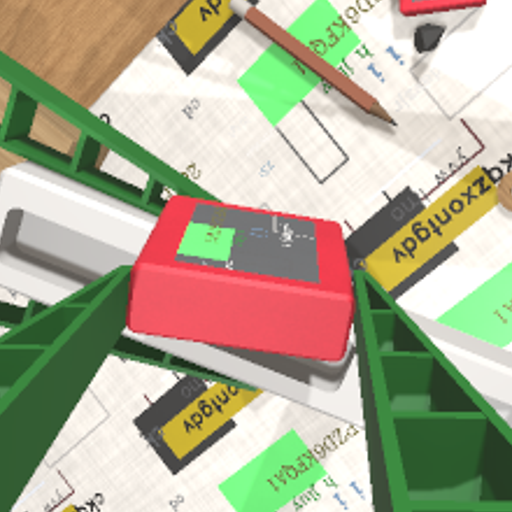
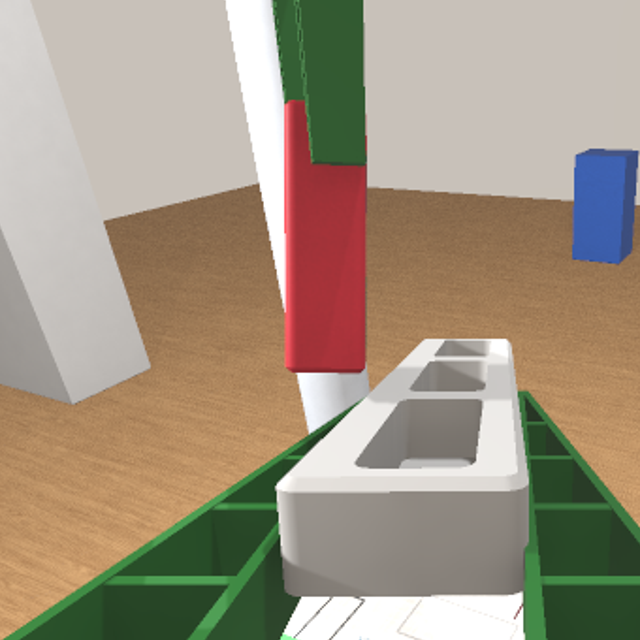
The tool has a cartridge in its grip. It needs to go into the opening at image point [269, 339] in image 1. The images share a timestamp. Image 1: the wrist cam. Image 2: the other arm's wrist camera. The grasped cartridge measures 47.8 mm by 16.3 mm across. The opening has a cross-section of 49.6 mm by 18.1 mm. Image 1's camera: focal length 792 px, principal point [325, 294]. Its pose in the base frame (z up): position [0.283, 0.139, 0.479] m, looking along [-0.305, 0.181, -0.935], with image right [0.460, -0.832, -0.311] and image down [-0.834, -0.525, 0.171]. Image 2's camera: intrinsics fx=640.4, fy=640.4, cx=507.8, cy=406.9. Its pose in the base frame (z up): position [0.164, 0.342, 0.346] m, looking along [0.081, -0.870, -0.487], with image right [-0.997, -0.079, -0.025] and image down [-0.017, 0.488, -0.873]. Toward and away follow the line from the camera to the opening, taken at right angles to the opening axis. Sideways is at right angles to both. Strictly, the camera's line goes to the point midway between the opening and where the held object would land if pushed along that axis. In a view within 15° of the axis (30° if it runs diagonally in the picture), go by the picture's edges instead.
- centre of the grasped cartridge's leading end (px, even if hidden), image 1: [252, 235]
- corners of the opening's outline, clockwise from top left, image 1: [200, 280], [359, 344], [336, 395], [180, 334]
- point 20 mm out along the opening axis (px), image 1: [260, 366]
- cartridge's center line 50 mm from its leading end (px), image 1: [242, 307]
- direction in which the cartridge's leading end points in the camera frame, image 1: [-0.04, -0.38, 0.92]
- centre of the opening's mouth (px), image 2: [453, 373]
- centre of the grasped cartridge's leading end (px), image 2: [331, 368]
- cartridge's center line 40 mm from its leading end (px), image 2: [331, 200]
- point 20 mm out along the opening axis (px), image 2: [452, 299]
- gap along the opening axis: 4.1 mm
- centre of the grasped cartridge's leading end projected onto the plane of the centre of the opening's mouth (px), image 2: [332, 384]
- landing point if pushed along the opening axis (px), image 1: [254, 231]
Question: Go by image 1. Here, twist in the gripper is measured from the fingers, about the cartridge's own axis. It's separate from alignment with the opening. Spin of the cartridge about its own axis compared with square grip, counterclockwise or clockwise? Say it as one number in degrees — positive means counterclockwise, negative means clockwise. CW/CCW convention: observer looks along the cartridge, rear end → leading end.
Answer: -9
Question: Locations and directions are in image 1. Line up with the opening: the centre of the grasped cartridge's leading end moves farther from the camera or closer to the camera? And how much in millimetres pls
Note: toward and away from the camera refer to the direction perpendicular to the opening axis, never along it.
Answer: farther, 28.2 mm
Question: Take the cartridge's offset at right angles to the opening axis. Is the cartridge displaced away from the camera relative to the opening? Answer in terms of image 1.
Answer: No
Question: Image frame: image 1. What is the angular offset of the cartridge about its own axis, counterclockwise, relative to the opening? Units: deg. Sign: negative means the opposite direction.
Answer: 12
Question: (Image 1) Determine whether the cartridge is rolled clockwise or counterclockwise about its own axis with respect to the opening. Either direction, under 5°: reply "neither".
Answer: counterclockwise
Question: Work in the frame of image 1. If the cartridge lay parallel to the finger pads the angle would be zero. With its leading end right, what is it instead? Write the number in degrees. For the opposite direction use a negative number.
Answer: -2
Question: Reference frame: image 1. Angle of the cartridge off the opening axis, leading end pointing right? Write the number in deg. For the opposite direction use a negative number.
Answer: -7
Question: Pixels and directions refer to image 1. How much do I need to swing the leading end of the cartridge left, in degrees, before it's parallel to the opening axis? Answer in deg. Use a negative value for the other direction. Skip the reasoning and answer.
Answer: -7
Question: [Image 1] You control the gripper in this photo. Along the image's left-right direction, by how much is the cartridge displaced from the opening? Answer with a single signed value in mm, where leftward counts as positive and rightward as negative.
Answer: +16.3 mm
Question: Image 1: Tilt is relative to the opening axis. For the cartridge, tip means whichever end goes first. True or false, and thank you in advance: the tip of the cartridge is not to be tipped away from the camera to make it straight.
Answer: False
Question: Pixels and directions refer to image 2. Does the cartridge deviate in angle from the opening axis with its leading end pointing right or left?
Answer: left
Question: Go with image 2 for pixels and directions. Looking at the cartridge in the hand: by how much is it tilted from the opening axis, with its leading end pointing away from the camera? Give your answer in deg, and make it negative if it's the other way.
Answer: -6
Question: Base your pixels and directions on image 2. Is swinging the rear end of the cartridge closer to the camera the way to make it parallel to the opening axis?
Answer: yes
